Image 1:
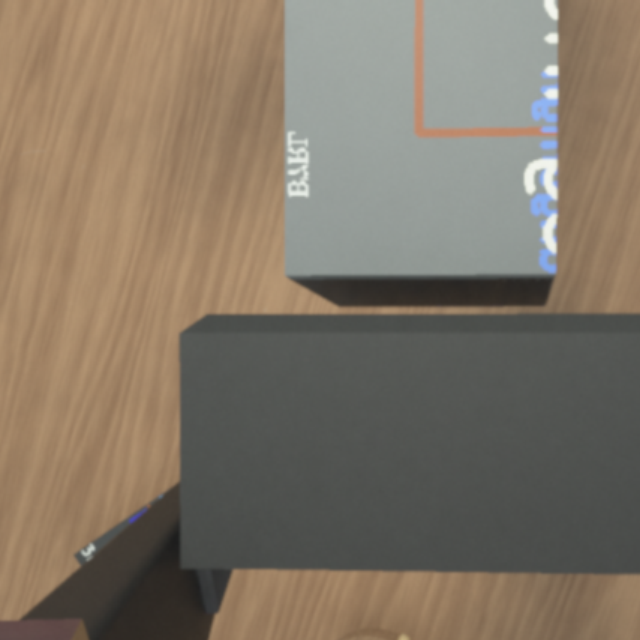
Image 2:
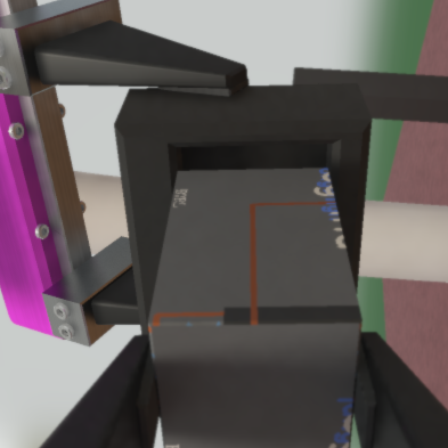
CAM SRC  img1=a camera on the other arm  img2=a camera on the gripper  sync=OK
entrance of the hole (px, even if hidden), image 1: (422, 334)
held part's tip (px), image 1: (431, 294)
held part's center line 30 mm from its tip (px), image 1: (432, 83)
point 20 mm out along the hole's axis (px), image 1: (423, 194)
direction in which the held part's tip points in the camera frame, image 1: [0.00, 1.00, 0.03]
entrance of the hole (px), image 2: (255, 218)
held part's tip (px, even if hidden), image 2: (253, 234)
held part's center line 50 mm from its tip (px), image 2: (255, 368)
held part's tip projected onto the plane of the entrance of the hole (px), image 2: (253, 223)
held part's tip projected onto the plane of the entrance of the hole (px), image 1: (431, 334)

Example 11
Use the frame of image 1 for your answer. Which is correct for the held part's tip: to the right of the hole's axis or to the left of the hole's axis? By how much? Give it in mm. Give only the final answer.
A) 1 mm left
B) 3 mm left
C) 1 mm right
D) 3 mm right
C

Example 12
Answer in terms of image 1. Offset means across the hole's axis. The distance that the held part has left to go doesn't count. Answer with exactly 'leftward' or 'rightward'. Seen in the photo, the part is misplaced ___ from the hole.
rightward

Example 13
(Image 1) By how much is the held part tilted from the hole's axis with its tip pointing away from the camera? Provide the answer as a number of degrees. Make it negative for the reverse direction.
0

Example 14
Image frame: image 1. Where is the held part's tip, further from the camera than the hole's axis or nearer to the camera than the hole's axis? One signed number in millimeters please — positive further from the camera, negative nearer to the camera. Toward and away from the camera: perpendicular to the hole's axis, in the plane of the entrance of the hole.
-1

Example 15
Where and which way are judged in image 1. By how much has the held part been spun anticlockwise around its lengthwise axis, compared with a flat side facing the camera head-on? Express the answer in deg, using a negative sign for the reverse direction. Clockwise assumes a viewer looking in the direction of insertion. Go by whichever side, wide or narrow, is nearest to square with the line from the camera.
-5
